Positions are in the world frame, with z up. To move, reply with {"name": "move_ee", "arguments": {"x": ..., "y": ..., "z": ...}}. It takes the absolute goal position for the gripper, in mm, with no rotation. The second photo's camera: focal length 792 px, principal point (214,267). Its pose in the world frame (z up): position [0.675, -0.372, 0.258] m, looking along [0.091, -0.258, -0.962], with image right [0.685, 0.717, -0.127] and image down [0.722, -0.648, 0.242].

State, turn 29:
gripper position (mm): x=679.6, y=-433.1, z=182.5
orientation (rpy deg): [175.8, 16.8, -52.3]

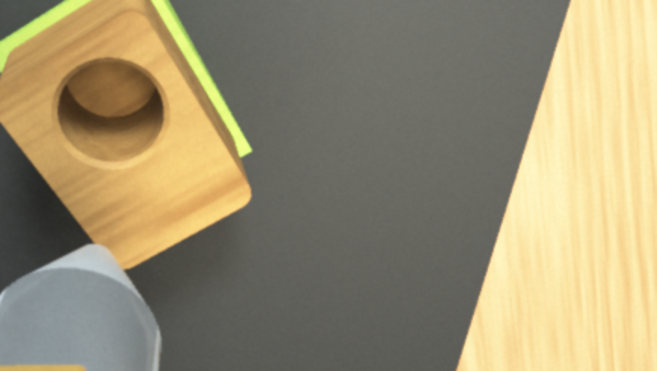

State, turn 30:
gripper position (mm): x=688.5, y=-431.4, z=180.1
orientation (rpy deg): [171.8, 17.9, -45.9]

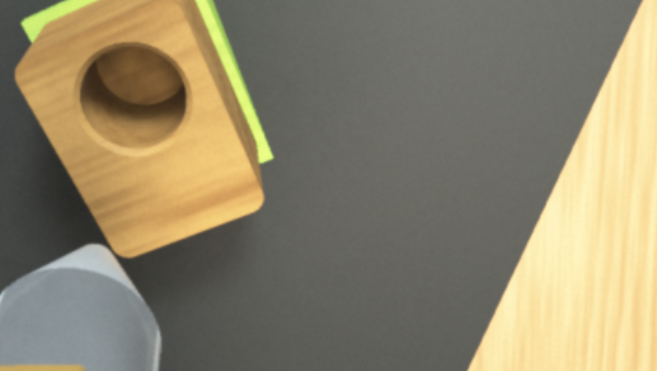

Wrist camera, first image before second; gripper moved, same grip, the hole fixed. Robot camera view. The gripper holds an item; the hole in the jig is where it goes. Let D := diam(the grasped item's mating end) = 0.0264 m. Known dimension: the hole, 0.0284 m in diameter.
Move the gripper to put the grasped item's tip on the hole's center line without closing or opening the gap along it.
{"name": "move_ee", "arguments": {"x": 688.5, "y": -431.5, "z": 180.1}}

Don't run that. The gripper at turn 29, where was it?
x=679.6, y=-433.1, z=182.5

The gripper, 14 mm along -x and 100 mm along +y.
{"name": "move_ee", "arguments": {"x": 674.5, "y": -331.4, "z": 180.1}}
